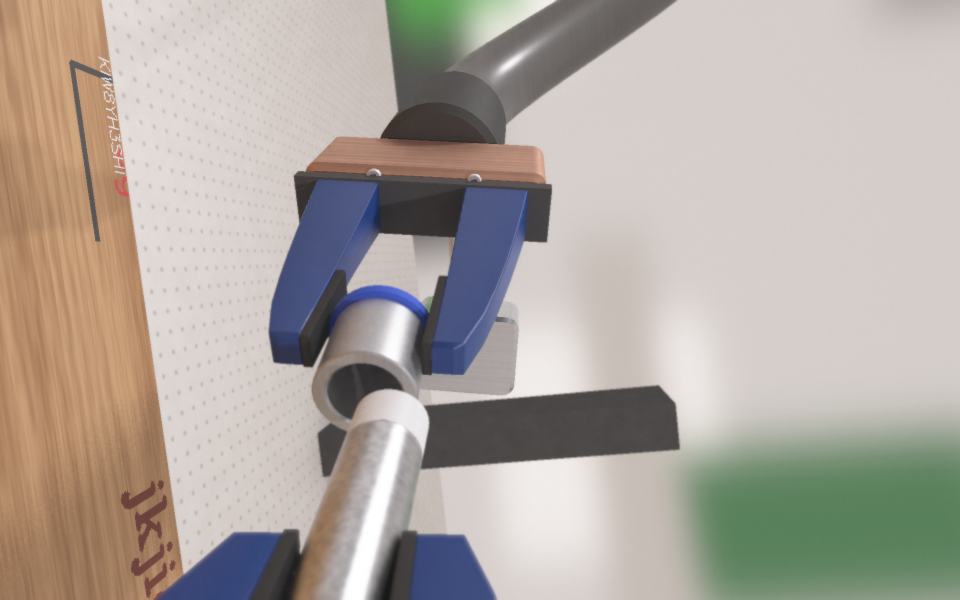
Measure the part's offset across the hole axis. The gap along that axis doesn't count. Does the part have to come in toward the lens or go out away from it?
out
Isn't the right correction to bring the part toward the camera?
No
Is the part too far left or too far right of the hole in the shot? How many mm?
Right, 6.4 mm
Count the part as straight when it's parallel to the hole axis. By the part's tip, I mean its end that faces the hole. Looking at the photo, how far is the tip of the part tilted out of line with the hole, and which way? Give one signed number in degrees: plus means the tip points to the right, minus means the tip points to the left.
3°
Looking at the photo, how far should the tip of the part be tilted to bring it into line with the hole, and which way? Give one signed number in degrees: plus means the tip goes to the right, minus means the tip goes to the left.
-3°
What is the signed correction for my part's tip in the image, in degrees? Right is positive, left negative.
-3°
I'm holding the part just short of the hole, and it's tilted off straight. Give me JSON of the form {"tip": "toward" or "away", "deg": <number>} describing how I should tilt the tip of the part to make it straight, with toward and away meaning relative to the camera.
{"tip": "toward", "deg": 4}
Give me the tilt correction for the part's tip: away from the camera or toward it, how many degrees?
Toward the camera, 4°
